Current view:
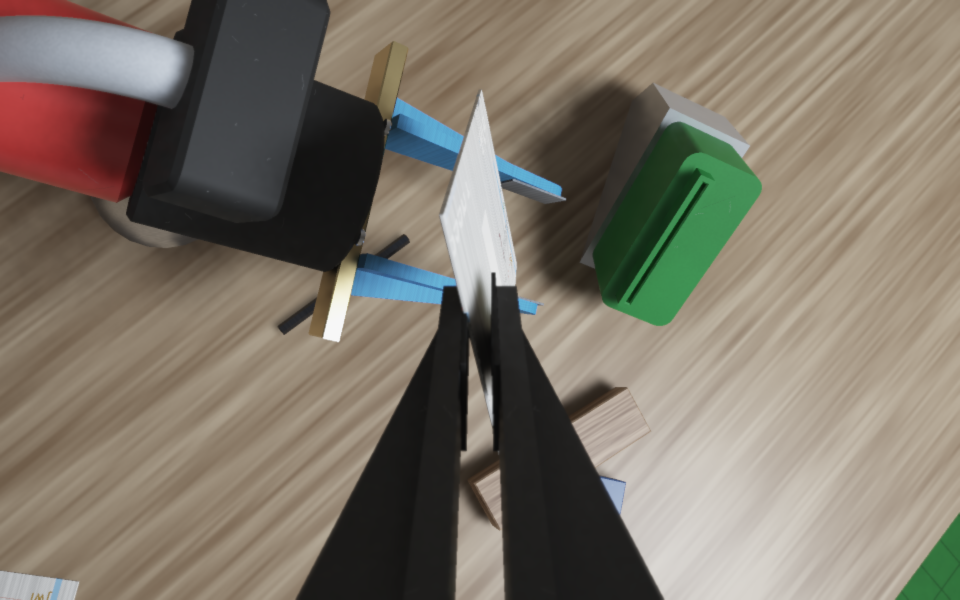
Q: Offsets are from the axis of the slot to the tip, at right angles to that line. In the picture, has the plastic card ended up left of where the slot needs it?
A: Yes
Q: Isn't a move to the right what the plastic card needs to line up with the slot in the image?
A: Yes
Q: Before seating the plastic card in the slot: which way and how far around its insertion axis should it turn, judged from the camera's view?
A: clockwise 35°
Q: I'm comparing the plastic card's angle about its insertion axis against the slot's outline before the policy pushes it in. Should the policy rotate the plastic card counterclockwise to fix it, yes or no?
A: No.
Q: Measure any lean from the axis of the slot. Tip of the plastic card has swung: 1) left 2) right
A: 2
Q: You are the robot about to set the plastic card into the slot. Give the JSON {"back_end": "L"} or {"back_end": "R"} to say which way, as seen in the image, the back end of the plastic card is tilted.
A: {"back_end": "L"}
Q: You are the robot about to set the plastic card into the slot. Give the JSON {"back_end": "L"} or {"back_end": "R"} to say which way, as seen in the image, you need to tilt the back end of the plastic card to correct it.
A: {"back_end": "R"}
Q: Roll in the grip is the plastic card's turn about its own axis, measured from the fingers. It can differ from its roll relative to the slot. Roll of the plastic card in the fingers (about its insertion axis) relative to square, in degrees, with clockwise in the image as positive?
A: -12°
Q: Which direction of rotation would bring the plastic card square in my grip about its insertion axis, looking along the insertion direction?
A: Clockwise
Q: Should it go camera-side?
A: No.
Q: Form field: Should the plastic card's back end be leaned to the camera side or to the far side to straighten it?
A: The back end should be leaned 2° to the far side.
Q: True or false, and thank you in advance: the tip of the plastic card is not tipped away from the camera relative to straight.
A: False
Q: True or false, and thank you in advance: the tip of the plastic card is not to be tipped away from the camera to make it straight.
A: True
